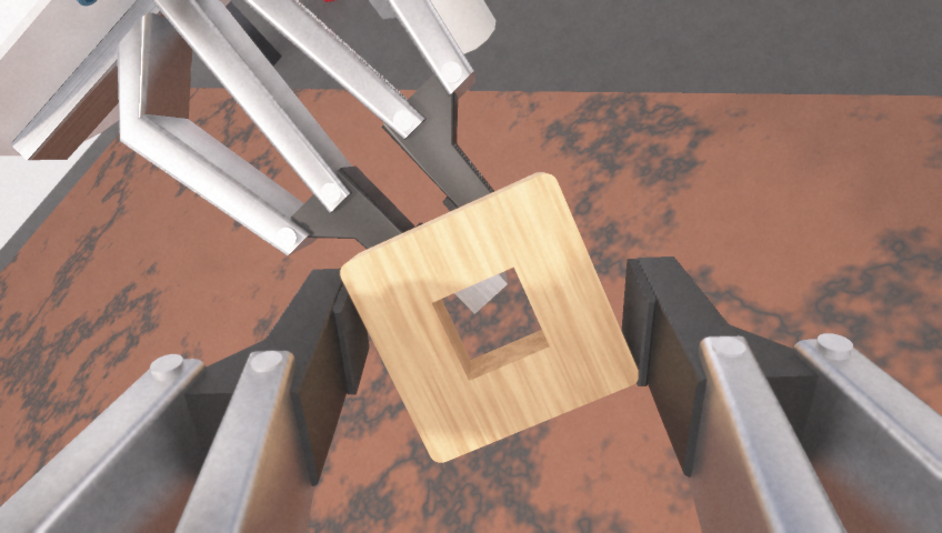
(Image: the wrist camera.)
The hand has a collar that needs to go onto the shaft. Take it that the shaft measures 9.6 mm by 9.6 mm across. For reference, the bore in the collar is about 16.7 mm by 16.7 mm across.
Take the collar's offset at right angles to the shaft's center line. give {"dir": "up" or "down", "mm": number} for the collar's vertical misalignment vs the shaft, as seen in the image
{"dir": "down", "mm": 4.4}
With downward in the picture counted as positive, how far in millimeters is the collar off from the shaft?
+4.4 mm
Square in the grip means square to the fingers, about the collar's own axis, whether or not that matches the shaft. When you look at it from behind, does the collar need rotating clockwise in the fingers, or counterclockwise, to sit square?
clockwise
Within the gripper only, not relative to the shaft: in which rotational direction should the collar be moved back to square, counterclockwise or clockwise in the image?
Clockwise
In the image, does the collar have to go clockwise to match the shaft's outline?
No.
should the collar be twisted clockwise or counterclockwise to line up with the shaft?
counterclockwise
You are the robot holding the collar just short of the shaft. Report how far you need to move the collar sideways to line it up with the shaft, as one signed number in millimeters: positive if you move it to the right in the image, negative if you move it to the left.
-3.2 mm
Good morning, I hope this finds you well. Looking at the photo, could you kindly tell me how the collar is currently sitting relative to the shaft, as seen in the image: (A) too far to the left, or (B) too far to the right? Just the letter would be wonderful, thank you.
B
